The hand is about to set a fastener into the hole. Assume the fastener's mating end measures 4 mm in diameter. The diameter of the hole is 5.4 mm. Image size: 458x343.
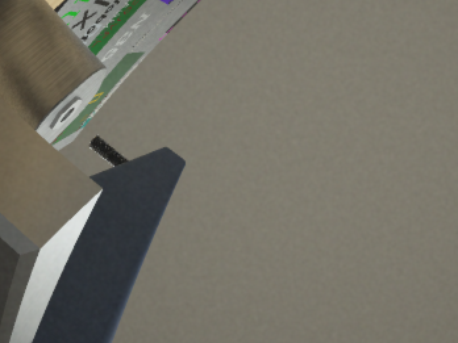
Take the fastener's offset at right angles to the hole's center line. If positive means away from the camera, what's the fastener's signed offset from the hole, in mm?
-3.4 mm
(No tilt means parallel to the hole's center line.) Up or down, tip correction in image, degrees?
Up 5°
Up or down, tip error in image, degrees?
Down 5°
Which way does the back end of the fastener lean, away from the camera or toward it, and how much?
Toward the camera, 9 degrees.
